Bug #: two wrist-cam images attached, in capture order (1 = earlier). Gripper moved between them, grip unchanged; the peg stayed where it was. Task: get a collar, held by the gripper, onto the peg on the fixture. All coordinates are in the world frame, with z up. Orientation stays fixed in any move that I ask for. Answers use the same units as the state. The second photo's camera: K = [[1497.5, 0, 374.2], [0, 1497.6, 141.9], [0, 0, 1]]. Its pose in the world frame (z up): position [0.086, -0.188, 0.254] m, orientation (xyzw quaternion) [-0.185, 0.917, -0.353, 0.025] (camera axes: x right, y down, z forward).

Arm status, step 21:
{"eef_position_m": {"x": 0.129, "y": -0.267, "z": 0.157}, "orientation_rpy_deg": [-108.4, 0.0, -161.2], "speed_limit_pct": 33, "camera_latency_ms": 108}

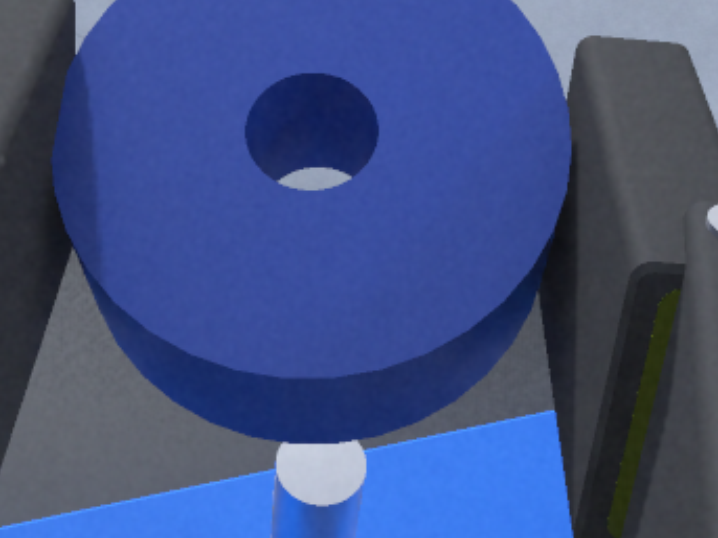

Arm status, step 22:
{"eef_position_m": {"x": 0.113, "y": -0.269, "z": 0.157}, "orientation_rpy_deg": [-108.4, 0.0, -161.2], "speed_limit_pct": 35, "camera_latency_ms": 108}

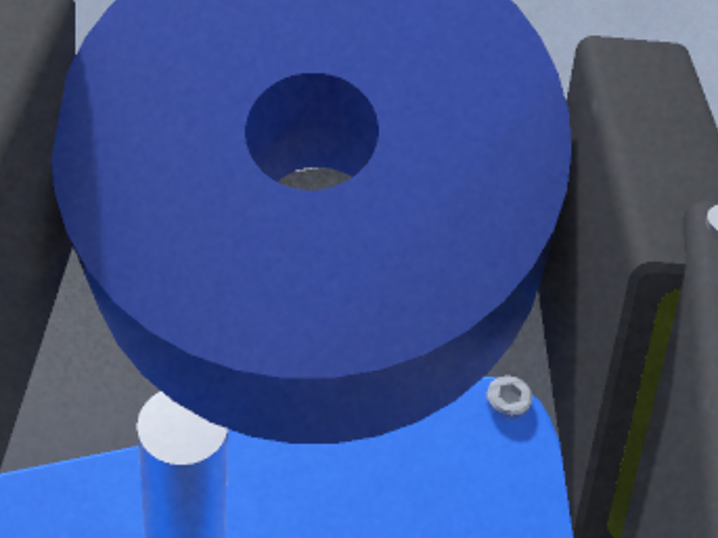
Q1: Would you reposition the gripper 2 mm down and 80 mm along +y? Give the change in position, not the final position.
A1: {"x": 0.000, "y": 0.080, "z": -0.002}
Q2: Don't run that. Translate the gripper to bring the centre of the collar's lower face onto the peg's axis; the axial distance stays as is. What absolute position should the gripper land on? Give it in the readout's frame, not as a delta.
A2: {"x": 0.125, "y": -0.266, "z": 0.157}
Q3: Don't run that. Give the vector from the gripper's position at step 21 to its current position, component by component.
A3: {"x": -0.016, "y": -0.002, "z": 0.000}
